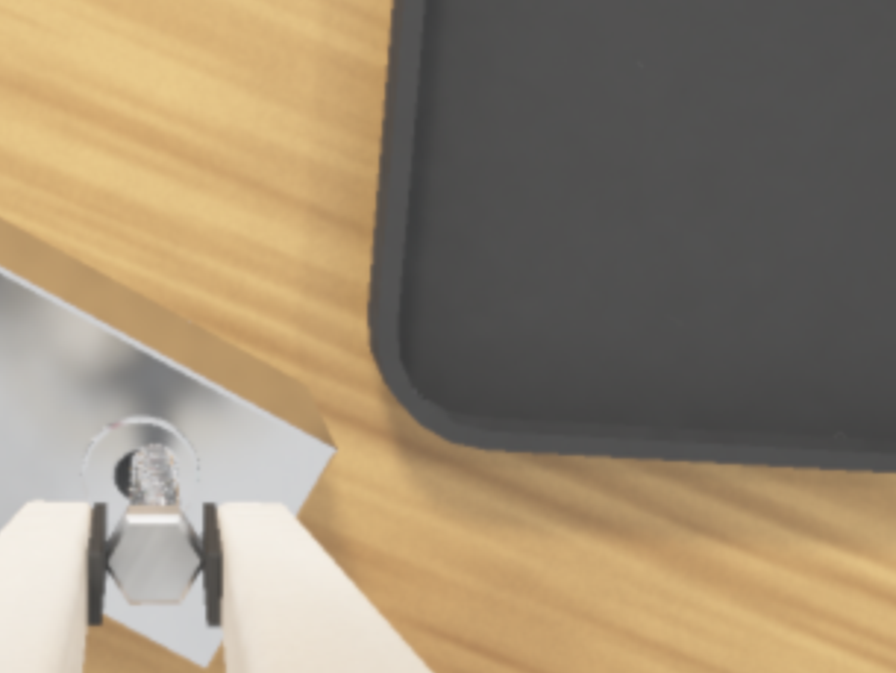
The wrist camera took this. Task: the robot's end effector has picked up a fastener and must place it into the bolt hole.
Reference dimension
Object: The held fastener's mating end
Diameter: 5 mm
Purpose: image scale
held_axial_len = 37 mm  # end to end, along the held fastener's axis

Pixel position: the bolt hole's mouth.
[140, 476]

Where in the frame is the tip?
[154, 465]

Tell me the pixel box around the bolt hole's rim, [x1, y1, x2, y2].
[113, 450, 166, 502]

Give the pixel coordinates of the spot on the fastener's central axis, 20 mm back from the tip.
[154, 513]

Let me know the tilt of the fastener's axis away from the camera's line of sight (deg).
12.8 degrees

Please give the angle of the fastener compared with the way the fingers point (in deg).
0.0 degrees

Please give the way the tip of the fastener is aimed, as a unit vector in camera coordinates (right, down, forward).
[0.05, -0.19, 0.98]

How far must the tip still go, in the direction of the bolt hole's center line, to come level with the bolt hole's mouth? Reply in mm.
Can't tell exactly from nearly end-on: about 0 to 16 mm. A look from the side would settle it.

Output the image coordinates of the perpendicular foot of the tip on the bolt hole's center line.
[139, 494]

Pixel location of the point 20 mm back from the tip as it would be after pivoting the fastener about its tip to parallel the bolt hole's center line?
[154, 513]

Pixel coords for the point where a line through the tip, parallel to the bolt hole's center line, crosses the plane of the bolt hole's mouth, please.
[154, 449]

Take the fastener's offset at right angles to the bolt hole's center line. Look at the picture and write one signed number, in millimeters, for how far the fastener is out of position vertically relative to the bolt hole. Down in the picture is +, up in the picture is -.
-3.1 mm

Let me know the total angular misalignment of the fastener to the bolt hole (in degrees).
0.0 degrees
